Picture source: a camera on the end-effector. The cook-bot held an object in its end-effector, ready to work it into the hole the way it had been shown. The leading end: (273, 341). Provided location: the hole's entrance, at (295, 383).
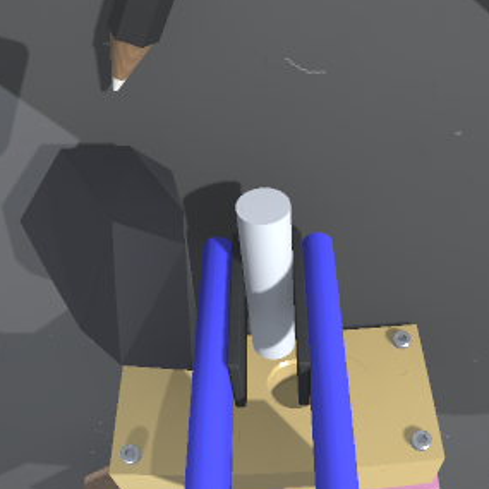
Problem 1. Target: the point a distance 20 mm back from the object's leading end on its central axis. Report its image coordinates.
(269, 292)
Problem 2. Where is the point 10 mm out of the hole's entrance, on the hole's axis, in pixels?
(294, 364)
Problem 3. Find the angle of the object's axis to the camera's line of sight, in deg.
34
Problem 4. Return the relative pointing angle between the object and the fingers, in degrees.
90
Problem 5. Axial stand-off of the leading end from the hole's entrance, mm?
15.9 mm
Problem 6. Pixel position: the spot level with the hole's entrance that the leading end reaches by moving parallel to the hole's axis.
(276, 373)
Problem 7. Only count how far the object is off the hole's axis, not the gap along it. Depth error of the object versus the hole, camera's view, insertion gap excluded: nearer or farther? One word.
farther
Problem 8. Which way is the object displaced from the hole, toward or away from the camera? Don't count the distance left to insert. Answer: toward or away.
away
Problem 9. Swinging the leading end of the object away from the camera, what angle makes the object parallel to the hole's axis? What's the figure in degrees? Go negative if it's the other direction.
0
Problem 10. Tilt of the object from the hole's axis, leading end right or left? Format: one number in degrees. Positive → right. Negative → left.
0
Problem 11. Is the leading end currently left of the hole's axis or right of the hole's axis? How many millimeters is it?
5.1 mm left
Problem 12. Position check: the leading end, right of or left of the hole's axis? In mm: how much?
5.1 mm left
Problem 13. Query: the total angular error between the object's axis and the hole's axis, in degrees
0
